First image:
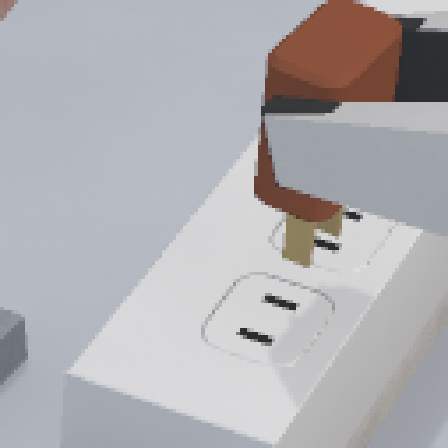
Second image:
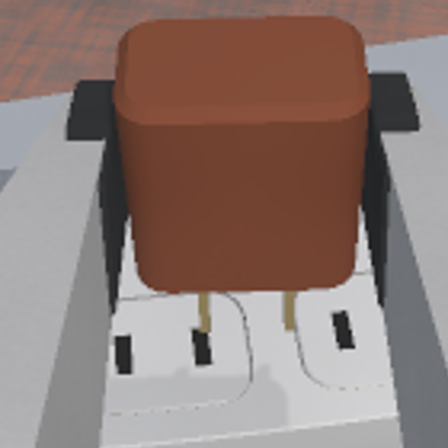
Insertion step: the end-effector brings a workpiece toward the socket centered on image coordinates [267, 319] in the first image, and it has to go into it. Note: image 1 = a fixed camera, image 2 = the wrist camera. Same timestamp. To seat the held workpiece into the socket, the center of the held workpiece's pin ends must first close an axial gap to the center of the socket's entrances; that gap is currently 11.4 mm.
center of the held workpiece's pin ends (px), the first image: (311, 246)
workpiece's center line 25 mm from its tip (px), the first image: (322, 152)
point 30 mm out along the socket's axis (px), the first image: (280, 206)
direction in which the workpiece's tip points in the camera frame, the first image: [-0.15, 0.81, 0.56]
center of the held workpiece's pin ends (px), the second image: (247, 316)
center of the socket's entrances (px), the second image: (162, 350)
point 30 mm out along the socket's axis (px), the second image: (148, 235)
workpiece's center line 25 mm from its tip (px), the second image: (244, 213)
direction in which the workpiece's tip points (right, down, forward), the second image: [0.02, 0.72, 0.70]
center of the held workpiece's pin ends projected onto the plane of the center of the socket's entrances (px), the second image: (247, 357)
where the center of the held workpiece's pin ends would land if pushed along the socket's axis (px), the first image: (306, 288)

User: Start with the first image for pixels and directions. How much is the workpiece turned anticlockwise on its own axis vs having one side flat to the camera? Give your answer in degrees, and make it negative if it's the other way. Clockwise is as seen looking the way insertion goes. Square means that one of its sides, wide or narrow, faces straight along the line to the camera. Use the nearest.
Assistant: -25.3

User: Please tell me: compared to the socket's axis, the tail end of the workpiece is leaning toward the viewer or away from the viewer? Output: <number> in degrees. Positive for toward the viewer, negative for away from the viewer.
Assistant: 0.0

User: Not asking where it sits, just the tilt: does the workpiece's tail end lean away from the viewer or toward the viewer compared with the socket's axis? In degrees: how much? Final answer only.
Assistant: 0.0°

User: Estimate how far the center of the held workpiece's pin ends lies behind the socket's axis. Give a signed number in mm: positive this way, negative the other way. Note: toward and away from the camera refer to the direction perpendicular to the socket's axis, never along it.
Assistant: 11.7

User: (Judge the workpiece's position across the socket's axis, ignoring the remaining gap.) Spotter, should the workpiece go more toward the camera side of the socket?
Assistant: Yes

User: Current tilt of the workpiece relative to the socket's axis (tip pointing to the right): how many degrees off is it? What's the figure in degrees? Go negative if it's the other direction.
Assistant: 0.0

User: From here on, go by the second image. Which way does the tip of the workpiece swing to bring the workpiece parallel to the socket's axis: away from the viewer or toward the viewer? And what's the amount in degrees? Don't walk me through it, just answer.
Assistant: 0.0°
